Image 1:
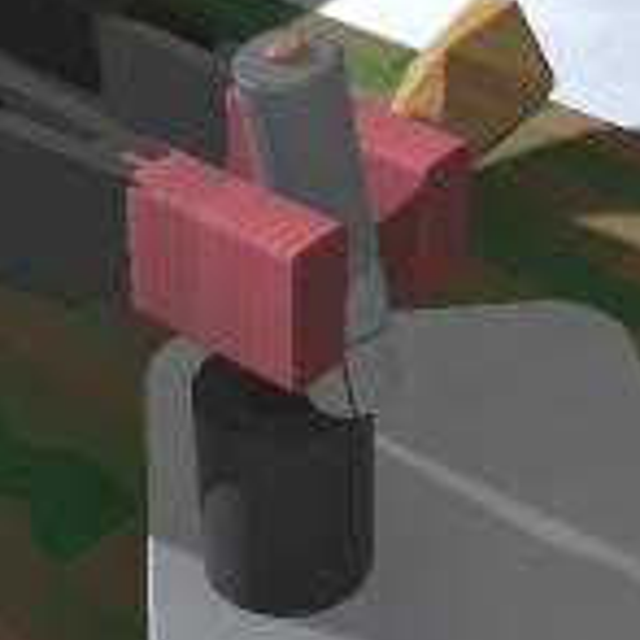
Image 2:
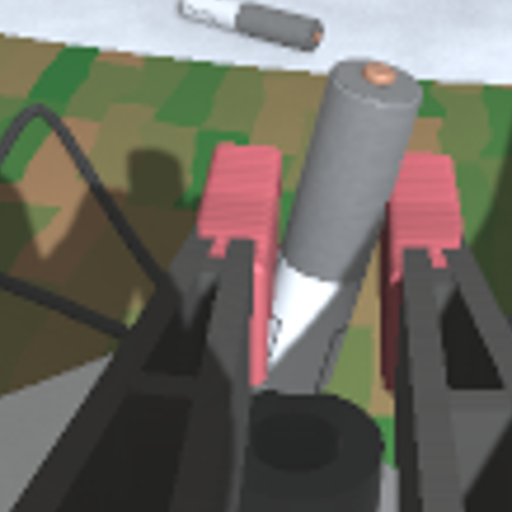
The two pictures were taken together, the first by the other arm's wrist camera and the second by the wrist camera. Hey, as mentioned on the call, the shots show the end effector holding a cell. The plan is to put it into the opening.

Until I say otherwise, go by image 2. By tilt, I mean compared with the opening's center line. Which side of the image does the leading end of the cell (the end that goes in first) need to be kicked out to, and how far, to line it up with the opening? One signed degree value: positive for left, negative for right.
-11°

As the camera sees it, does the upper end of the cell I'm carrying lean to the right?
Yes

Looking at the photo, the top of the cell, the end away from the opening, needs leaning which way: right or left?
left

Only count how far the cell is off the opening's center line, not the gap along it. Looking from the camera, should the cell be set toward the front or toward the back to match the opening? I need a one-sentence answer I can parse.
It should be set toward the front.

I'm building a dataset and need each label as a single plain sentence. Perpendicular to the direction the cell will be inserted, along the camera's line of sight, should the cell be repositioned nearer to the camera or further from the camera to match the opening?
It should be repositioned nearer to the camera.

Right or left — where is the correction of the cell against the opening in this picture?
Right

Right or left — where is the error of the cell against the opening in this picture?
Left
